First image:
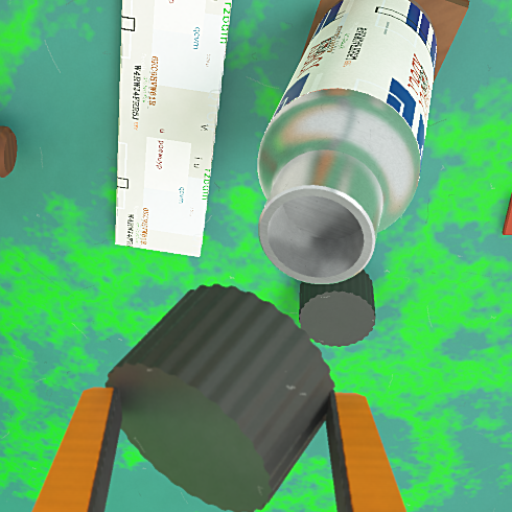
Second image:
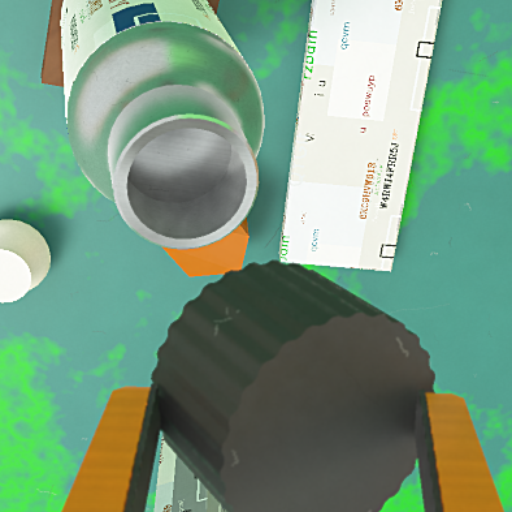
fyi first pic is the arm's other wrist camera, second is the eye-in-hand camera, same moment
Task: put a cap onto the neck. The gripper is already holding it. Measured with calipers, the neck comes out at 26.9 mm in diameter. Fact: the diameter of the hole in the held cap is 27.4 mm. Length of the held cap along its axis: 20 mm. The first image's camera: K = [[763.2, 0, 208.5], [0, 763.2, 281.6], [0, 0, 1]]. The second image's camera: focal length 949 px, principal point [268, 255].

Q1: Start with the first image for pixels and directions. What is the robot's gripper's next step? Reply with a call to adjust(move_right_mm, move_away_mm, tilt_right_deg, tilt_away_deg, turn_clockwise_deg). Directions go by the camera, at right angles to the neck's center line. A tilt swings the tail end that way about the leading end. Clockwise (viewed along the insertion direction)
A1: adjust(4.2, 6.2, 17, -10, 0)
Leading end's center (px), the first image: [252, 358]
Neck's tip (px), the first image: [314, 238]
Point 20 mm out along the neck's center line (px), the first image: [298, 290]
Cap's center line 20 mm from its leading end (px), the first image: [184, 440]
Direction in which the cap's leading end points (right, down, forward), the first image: [0.57, -0.59, 0.58]
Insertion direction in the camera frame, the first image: [0.28, -0.59, 0.76]
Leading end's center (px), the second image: [255, 368]
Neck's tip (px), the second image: [187, 185]
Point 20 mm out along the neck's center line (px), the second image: [203, 234]
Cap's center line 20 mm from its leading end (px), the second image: [334, 433]
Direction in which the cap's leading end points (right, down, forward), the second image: [-0.50, -0.31, 0.81]
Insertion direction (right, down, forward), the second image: [-0.20, -0.46, 0.86]
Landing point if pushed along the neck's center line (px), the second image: [204, 217]
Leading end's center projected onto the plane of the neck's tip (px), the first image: [304, 210]
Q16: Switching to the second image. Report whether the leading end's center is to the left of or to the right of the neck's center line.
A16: Right
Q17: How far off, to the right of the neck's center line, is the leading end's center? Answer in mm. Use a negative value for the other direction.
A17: 1.1
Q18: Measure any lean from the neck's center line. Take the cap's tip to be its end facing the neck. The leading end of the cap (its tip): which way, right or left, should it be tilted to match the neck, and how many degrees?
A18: Right, 20°
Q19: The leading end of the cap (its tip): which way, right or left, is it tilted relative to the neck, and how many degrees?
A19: Left, 20°
